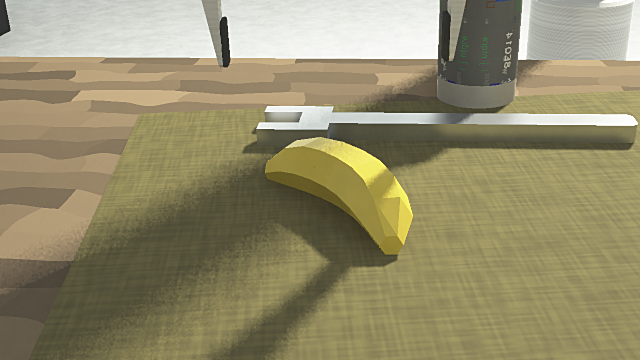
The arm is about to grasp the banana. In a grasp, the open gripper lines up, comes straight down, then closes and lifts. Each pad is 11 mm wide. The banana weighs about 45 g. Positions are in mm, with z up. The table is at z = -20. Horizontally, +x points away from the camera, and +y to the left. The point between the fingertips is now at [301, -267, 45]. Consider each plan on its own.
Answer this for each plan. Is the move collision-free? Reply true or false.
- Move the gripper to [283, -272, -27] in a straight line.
false
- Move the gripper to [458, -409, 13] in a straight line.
false
